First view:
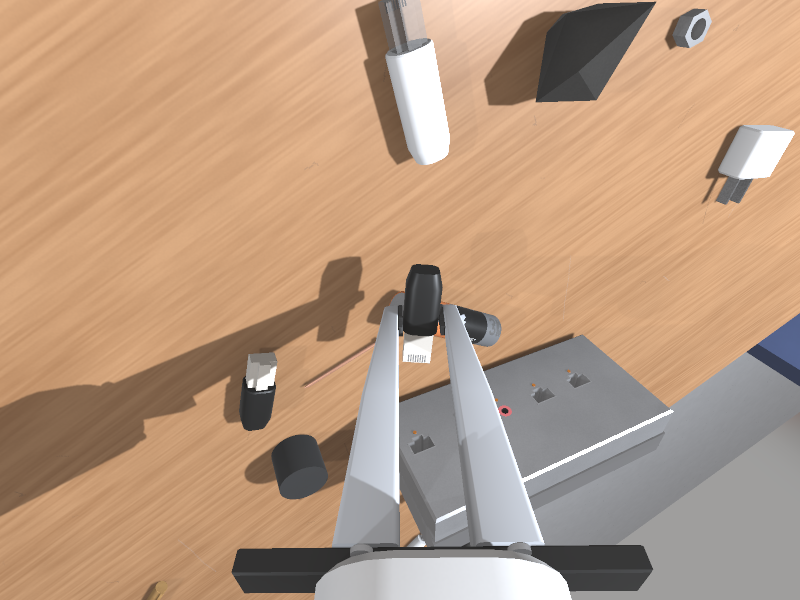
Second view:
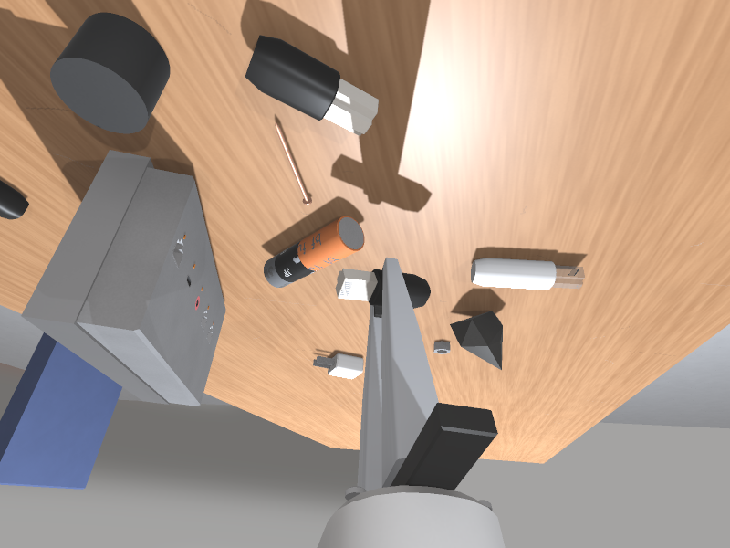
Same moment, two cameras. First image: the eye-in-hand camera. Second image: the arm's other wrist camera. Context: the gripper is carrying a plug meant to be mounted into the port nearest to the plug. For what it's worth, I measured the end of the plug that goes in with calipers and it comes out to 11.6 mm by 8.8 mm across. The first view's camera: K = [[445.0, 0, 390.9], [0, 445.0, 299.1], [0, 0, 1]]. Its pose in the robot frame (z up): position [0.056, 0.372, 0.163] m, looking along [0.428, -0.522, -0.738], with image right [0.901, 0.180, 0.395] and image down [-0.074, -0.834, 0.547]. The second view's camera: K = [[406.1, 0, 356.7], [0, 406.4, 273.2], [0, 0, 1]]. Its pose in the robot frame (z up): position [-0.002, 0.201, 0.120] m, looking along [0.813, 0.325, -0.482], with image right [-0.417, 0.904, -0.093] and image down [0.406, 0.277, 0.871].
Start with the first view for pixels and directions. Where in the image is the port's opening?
(421,444)
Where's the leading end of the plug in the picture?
(415,358)
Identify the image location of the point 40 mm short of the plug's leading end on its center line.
(425,272)
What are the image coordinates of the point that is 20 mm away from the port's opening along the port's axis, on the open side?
(421,421)
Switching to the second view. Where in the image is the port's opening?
(178,253)
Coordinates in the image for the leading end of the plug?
(340,283)
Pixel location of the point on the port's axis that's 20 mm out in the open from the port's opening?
(226,261)
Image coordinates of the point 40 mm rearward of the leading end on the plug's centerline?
(420,292)
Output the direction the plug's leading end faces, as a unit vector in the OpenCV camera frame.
[-0.93, -0.12, -0.35]
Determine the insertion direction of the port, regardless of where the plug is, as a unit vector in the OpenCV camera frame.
[-0.98, -0.17, -0.12]
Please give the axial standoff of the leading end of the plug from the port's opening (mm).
70 mm
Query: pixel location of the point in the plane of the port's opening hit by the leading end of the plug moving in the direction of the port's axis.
(173,254)
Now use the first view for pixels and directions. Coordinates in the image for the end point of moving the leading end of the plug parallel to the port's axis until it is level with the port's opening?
(417,452)
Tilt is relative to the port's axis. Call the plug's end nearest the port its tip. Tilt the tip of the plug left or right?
Right
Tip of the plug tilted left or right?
Left
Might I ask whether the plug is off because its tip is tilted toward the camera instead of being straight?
Yes
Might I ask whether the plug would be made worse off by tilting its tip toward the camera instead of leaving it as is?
Yes
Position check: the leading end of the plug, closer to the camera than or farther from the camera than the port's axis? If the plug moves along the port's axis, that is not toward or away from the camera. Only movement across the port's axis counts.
Closer
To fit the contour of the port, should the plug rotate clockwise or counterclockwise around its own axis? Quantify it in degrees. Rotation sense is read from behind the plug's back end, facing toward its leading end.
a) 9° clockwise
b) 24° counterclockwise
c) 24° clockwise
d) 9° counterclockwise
b
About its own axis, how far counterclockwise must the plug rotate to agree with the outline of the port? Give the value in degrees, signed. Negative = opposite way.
24
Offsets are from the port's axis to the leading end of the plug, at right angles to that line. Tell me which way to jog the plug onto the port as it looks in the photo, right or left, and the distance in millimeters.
Right, 3 millimeters
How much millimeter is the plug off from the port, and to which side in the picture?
3 mm to the left
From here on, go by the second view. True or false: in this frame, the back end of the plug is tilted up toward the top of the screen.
True
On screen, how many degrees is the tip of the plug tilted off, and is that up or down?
3°, down
